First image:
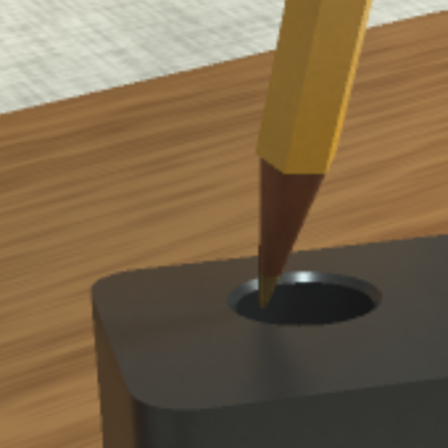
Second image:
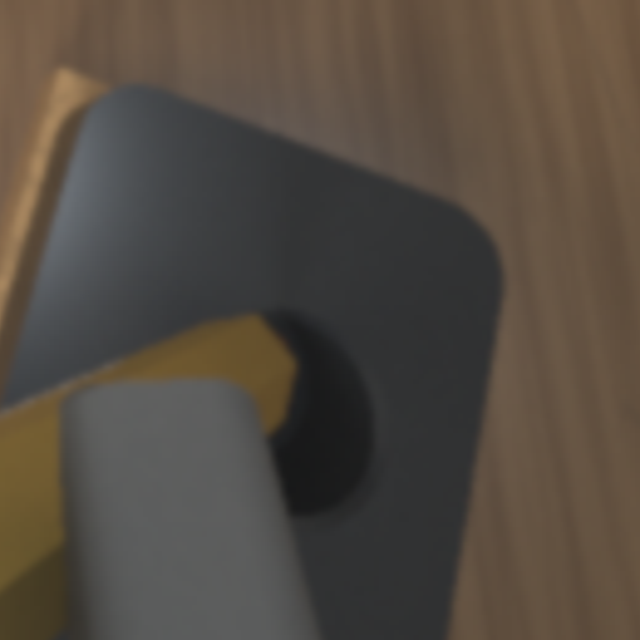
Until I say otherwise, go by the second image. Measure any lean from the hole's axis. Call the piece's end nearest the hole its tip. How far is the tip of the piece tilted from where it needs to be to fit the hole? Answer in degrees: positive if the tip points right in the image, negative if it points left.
+21°
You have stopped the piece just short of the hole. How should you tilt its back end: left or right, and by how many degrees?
Right, 21°
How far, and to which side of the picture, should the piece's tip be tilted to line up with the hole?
21° to the left
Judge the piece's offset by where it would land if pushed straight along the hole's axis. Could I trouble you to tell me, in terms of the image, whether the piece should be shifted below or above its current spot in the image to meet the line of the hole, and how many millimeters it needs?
Below, 5.5 mm
